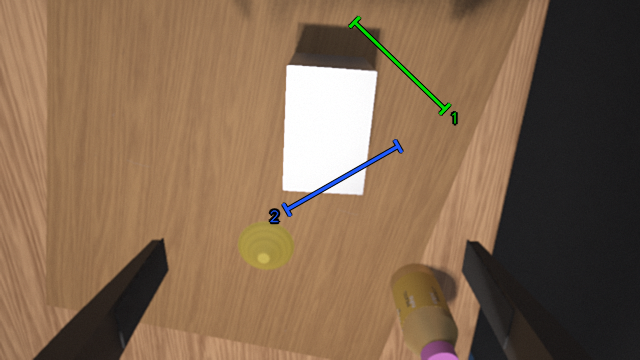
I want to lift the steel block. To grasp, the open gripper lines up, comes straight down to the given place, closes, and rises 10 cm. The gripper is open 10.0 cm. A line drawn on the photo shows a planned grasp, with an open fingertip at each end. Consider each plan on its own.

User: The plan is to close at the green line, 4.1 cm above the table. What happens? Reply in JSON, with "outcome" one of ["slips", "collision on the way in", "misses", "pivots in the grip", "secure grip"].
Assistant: {"outcome": "misses"}

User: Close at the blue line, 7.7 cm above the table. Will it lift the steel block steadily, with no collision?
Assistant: No

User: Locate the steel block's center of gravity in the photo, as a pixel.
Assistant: [326, 119]
